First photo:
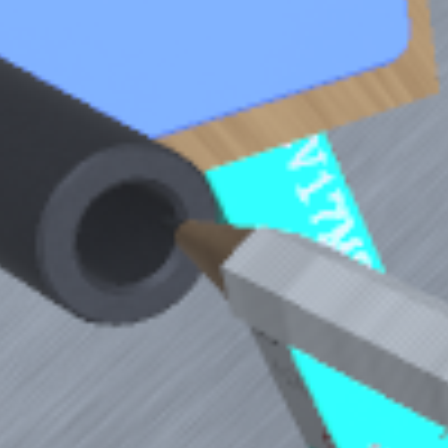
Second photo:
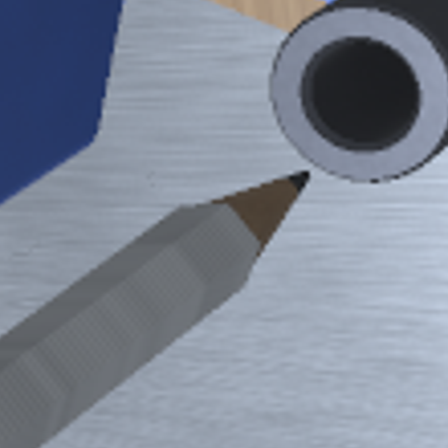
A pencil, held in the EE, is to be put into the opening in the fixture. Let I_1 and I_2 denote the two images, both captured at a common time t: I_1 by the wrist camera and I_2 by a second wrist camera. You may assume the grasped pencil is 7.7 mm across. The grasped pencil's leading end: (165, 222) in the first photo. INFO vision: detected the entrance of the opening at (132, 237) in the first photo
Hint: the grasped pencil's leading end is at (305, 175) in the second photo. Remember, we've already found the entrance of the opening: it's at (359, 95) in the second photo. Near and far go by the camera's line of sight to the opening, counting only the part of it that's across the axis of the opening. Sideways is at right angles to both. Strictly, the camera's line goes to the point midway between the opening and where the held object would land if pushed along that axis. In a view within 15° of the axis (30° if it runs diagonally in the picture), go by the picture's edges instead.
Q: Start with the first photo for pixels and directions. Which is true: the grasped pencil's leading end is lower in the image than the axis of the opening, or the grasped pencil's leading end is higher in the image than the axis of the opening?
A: Higher
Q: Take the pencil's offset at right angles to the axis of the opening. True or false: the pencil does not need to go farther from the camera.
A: False
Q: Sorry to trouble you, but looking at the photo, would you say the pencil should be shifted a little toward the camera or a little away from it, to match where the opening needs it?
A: away
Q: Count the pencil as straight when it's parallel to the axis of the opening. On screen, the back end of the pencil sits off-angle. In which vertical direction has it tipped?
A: Up
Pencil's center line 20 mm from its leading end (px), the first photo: (319, 300)
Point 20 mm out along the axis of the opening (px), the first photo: (275, 322)
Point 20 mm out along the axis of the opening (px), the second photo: (230, 189)
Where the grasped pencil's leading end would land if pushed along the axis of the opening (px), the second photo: (350, 141)
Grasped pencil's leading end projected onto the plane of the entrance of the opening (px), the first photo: (114, 193)
